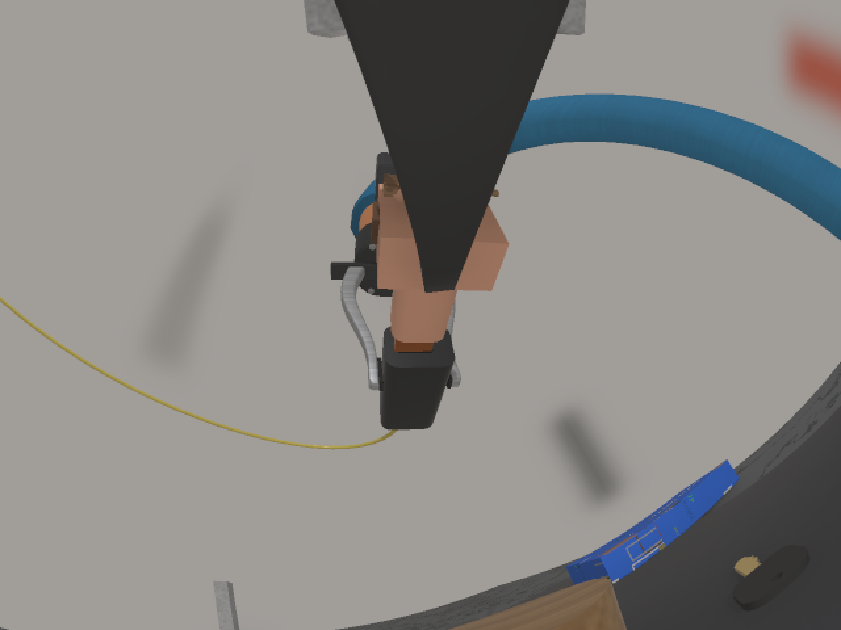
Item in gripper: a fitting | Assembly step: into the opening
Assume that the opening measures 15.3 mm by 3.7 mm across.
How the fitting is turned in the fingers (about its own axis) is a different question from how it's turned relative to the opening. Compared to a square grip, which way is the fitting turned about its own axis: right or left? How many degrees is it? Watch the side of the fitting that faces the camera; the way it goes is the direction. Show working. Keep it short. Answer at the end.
Across its tip, its midline runs from [394, 348] to [430, 348]
Square in the fingers, that would run from [394, 348] to [430, 348]
So it's rolled about 0°
=> 0°
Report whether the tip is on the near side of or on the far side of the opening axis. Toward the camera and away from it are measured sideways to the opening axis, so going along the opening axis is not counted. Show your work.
Tip at [412, 348], opening at [415, 348]
Gap along the axis ≈ 10.3 mm
Pushed straight in, it lands at [410, 363]
Its miss has a component of 15.6 px to the near side
Scale that way ≈ 1.81 px/mm
Offset = 15.6 / 1.81 = 8.6 mm
=> Near side
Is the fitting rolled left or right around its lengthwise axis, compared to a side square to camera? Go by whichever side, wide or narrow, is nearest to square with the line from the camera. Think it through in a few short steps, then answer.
Across its tip, its midline runs from [394, 348] to [430, 348]
Square to the camera, that would run from [395, 344] to [430, 351]
So it's rolled about 14° right
=> Right
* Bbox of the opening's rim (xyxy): [398, 345, 433, 352]
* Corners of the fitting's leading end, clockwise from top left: [394, 345], [429, 344], [430, 351], [395, 351]
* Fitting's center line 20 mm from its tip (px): [418, 314]
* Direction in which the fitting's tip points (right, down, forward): [-0.13, 0.67, 0.73]
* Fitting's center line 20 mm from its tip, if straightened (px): [418, 313]
